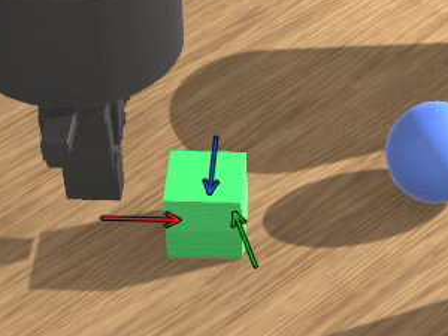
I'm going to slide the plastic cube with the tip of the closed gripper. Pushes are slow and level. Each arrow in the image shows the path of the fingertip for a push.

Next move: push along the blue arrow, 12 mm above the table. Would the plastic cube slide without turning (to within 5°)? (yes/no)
yes
